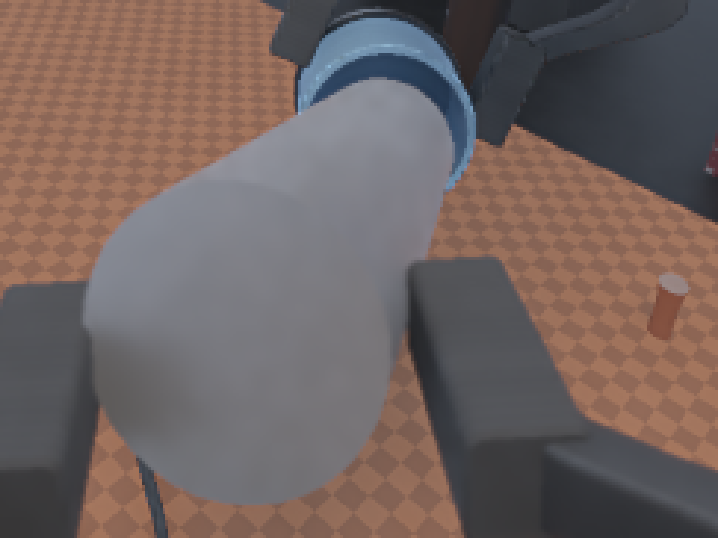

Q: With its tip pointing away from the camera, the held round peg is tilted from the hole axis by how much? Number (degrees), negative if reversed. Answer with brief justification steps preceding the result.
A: Tip at (381,149)
50 mm back along its center line: (340,200)
If it were straight, that would be at (402,263)
The difference has a component of 67.6 px towards the camera
At about 6.16 px/mm, that's 67.6 / 6.16 = 11.0 mm
Its rear end leans asin(11.0 / 50) = 13° that way, so its tip points away from the camera
=> 13

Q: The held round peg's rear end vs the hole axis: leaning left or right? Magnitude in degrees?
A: 8° left

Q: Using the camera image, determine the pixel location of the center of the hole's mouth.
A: (385,131)

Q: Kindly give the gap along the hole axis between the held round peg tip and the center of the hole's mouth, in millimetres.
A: 6.8

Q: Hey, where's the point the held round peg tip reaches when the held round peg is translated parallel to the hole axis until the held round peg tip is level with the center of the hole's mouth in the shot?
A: (378,138)
